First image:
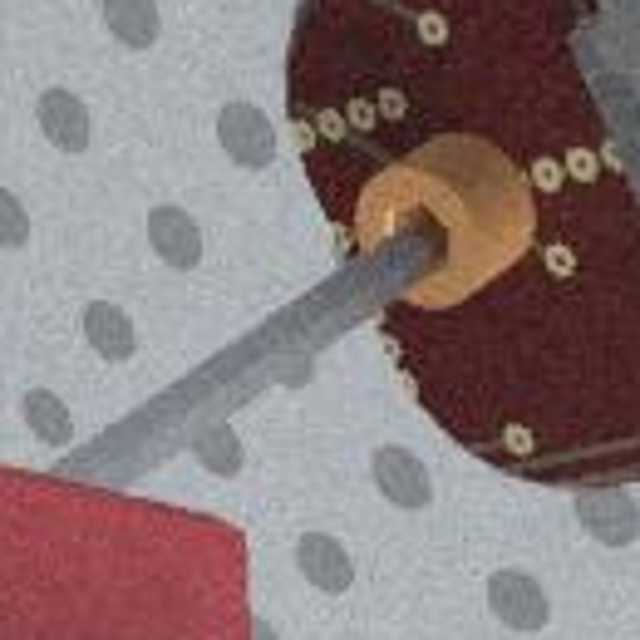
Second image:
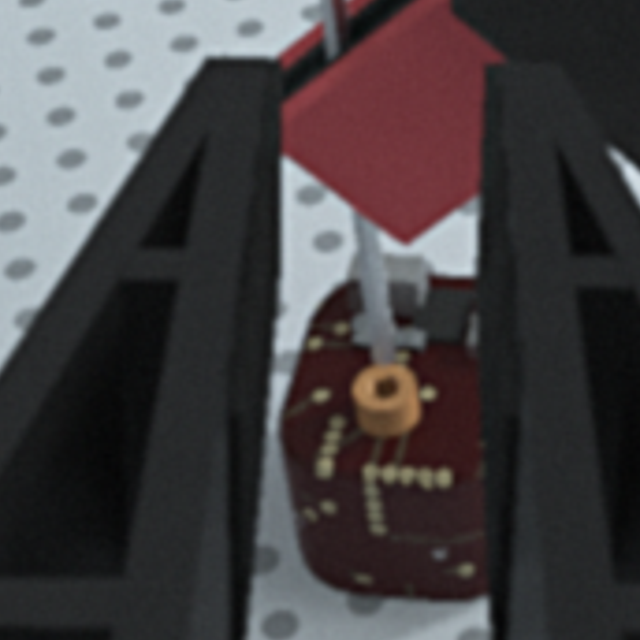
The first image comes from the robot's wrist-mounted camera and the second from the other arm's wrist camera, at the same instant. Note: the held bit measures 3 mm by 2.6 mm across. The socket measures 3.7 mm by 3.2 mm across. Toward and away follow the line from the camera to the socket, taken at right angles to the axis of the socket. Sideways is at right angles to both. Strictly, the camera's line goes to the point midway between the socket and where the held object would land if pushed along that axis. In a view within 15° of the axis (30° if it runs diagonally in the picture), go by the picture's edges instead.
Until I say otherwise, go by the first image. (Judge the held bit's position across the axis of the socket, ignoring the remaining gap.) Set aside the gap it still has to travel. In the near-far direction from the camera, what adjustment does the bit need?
Move it farther from the camera.

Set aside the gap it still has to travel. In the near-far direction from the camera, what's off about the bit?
It's too near the camera.

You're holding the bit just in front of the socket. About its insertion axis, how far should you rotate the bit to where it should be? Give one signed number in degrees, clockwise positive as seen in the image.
+10°
